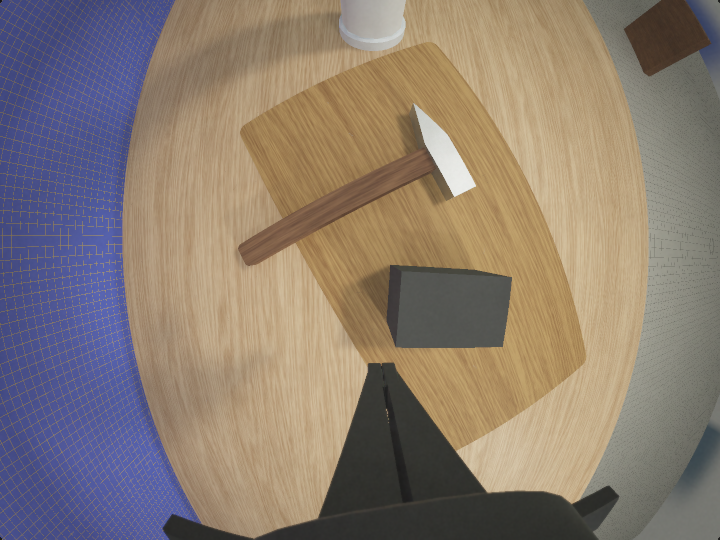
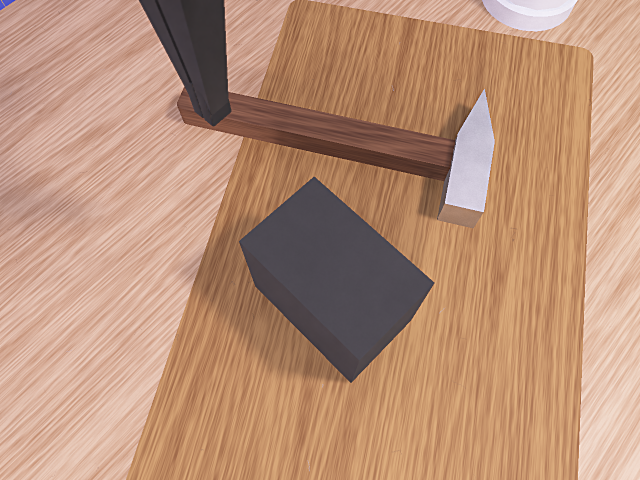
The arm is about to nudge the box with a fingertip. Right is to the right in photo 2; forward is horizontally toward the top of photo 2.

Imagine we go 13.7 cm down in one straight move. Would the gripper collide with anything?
No.
